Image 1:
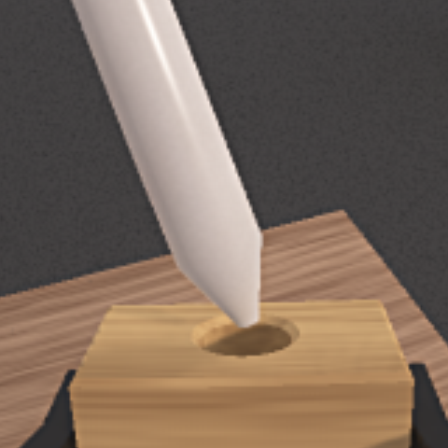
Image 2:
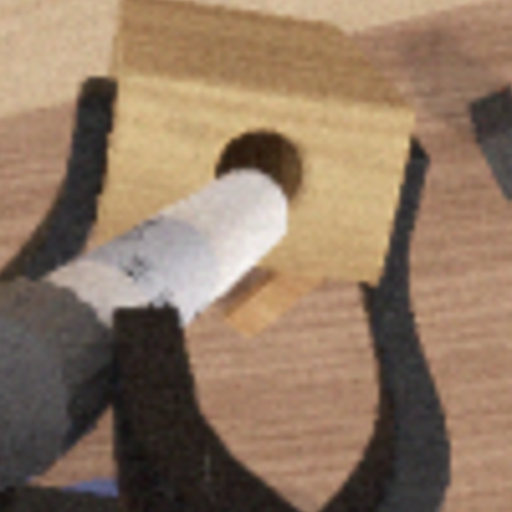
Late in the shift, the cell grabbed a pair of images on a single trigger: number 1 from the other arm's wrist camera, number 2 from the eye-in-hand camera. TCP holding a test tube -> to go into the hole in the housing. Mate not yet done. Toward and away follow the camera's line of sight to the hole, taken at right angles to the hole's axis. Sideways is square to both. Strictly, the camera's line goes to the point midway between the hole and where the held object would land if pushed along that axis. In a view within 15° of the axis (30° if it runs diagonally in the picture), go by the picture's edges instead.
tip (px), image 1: (248, 323)
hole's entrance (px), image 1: (245, 333)
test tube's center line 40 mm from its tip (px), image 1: (141, 54)
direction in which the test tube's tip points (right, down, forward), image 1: [0.36, 0.92, 0.17]
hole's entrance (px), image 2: (260, 174)
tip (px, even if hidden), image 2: (262, 200)
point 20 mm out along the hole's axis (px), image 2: (274, 214)
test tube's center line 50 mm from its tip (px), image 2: (169, 267)
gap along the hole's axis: 3 mm
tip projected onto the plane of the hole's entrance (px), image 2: (260, 195)
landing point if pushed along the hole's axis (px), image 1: (249, 342)

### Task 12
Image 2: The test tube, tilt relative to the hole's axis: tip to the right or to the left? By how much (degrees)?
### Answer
right, 14 deg

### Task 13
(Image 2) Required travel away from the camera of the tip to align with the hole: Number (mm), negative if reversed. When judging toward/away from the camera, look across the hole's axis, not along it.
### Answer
-3

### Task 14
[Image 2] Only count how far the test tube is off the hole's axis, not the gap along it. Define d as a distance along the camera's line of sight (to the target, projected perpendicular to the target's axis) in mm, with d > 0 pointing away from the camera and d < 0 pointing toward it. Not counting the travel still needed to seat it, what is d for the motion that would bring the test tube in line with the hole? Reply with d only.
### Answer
-3

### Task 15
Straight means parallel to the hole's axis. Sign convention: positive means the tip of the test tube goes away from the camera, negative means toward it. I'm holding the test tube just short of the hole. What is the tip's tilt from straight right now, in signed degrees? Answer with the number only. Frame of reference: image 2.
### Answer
14

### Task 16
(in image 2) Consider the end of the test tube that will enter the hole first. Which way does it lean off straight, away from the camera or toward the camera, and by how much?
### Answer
Away from the camera, 14°
